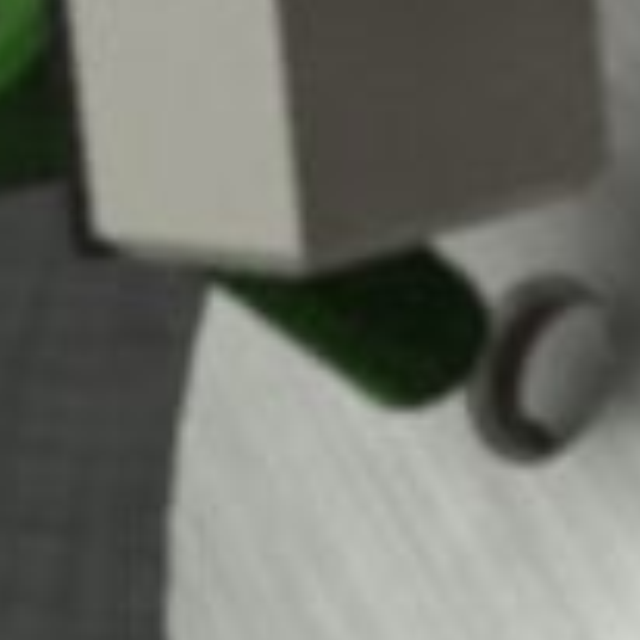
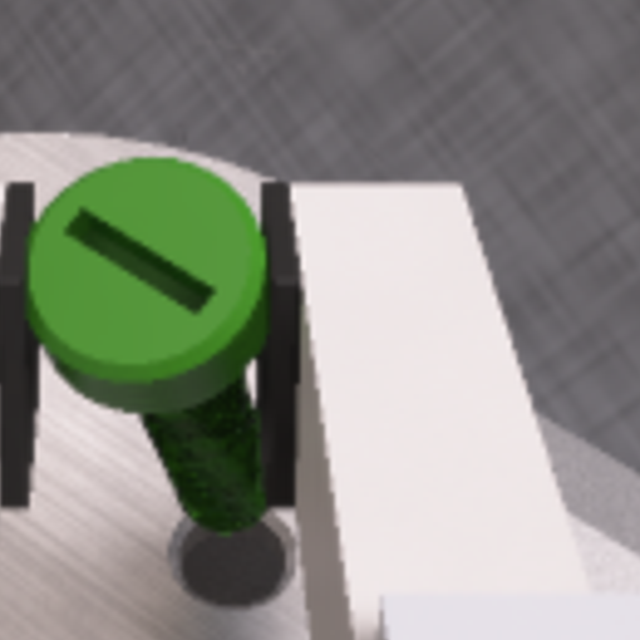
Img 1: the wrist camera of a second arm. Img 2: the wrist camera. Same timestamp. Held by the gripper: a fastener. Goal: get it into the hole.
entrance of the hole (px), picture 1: (536, 368)
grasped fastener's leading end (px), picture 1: (424, 341)
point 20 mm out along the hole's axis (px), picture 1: (318, 306)
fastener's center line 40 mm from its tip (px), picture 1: (39, 38)
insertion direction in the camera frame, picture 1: [0.64, 0.27, 0.72]
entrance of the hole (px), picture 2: (233, 553)
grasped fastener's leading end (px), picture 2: (227, 485)
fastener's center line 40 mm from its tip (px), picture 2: (158, 309)
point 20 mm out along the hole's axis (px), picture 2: (239, 437)
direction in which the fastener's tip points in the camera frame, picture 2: [0.17, 0.48, 0.86]
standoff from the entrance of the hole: 11.4 mm
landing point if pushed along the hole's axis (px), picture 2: (224, 549)
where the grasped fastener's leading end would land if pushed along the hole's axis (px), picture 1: (545, 376)

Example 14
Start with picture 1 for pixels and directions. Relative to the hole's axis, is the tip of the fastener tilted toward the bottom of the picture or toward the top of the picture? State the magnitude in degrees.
down, 14 deg

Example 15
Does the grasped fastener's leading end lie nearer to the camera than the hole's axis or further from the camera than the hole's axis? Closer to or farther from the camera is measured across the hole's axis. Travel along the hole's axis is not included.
nearer

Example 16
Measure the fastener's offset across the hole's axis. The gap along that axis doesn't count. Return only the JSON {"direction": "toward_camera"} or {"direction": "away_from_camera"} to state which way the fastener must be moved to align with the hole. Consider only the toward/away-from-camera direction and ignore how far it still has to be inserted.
{"direction": "away_from_camera"}

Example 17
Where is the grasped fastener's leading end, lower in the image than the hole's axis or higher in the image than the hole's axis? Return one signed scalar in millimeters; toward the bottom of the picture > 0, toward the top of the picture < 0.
0.3

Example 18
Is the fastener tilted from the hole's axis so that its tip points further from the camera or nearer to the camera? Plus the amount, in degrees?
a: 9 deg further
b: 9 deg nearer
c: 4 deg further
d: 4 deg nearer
a

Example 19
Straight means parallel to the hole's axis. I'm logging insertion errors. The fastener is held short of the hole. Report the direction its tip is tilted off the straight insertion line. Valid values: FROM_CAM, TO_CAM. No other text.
FROM_CAM

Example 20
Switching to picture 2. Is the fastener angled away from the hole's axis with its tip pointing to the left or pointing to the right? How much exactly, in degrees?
right, 9 deg

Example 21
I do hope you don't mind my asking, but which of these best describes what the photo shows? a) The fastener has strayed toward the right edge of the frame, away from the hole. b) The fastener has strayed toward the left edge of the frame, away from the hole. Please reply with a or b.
b

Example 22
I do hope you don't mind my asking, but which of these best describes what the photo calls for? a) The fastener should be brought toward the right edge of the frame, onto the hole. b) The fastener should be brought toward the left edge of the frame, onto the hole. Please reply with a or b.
a

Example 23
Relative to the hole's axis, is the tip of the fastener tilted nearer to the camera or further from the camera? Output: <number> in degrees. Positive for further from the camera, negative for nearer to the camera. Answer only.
13

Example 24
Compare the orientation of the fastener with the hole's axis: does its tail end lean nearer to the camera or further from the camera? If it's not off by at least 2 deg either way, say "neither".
nearer
